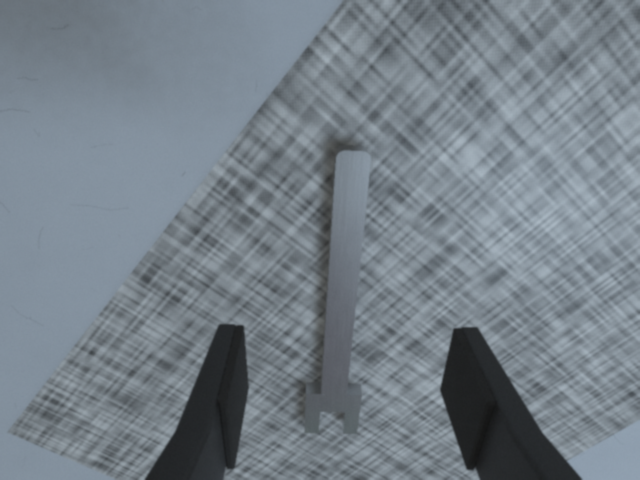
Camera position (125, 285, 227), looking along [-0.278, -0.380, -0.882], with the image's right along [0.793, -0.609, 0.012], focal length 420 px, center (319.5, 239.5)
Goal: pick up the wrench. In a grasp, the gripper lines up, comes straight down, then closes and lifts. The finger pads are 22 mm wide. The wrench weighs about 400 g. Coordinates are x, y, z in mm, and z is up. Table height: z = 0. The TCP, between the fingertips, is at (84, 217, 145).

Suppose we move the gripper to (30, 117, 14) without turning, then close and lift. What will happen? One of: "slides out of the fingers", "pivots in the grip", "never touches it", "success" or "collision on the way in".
never touches it

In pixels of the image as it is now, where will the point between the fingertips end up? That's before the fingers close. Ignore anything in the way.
(356, 342)

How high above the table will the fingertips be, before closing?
14 mm

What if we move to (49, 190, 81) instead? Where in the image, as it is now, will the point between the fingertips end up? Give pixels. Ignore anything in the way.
(310, 327)

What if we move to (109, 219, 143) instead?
(428, 300)
